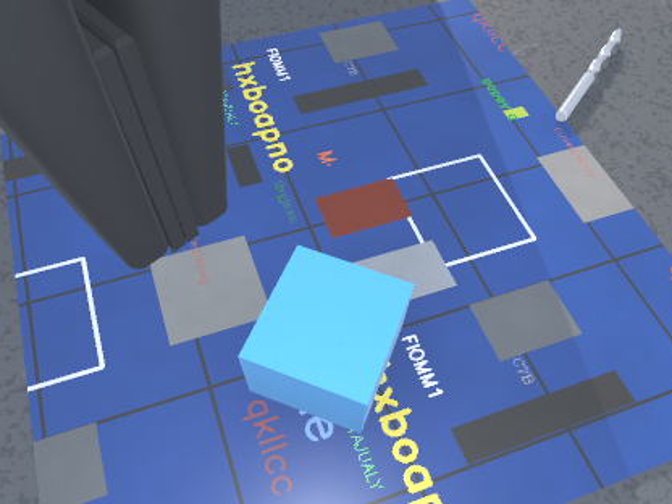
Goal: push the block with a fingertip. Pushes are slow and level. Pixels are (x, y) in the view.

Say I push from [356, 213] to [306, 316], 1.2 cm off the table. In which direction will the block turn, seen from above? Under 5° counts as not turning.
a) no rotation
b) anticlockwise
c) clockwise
b
